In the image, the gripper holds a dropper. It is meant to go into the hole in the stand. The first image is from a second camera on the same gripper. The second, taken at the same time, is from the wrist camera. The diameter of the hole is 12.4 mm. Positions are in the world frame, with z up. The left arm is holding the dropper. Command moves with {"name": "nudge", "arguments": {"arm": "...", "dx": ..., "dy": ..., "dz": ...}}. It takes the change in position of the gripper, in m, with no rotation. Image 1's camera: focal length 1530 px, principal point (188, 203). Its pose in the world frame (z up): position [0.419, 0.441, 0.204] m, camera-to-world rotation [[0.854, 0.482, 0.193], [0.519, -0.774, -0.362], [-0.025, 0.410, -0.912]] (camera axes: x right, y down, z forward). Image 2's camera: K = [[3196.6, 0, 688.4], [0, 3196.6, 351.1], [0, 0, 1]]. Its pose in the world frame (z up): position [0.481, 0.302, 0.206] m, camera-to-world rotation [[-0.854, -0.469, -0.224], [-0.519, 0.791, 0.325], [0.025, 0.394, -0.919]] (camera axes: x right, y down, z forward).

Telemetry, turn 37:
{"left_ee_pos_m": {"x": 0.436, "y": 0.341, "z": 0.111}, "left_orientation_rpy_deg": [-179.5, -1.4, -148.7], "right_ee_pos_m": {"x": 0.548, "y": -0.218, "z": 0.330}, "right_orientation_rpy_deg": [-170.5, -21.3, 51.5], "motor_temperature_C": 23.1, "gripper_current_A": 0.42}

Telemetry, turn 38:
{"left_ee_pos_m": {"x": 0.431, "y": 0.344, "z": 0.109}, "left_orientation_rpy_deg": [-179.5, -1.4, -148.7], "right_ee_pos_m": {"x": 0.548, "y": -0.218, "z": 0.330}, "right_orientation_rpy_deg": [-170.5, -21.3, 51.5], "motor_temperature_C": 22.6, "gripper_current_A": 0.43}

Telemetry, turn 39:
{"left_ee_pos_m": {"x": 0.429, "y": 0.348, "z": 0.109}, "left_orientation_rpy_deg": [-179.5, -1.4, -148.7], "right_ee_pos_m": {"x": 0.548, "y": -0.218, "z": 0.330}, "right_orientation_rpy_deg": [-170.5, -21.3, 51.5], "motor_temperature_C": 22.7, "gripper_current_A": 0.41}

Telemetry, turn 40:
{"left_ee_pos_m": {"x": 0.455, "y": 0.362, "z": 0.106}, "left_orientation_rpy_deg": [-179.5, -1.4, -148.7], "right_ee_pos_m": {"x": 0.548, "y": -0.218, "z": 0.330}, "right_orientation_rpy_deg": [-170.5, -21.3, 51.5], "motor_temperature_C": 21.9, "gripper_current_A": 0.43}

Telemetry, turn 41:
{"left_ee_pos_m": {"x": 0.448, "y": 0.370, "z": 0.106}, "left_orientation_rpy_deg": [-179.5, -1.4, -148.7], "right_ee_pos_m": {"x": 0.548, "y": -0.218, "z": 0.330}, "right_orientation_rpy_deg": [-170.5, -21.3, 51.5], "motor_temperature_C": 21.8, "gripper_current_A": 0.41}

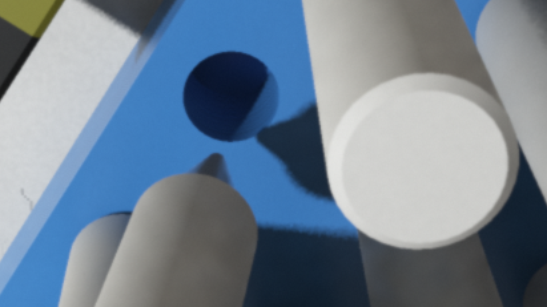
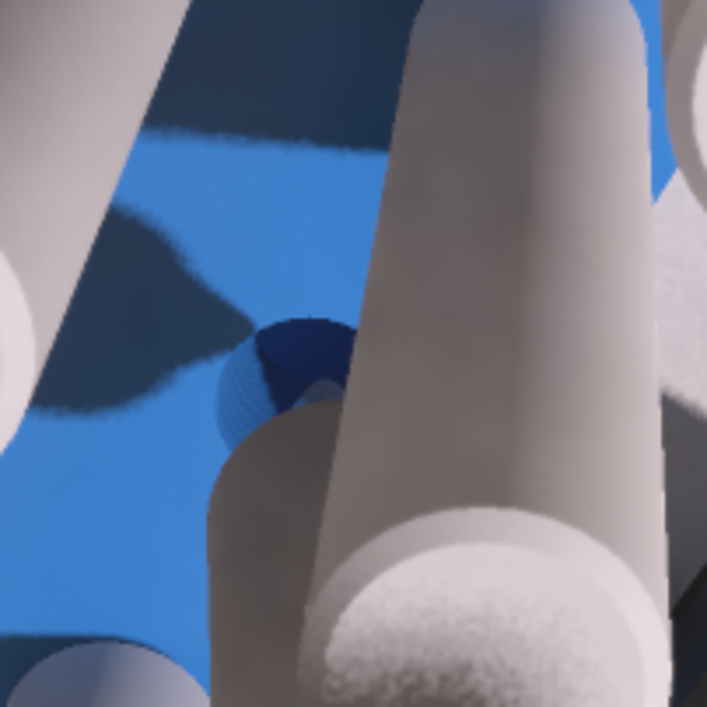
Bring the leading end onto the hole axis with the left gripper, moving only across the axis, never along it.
{"name": "nudge", "arguments": {"arm": "left", "dx": -0.001, "dy": 0.005, "dz": 0.000}}
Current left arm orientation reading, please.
[-179.5, -1.4, -148.7]
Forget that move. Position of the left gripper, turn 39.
{"x": 0.429, "y": 0.348, "z": 0.109}
